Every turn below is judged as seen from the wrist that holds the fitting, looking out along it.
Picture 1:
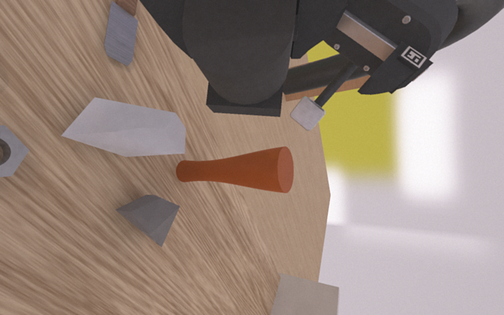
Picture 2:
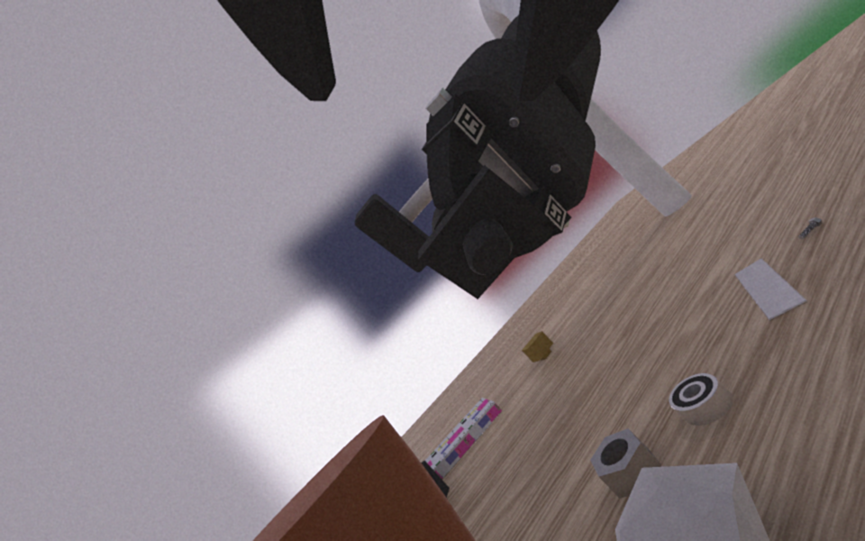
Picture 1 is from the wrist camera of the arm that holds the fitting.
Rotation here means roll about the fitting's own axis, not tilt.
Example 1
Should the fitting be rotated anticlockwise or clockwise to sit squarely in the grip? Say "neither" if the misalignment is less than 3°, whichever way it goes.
anticlockwise
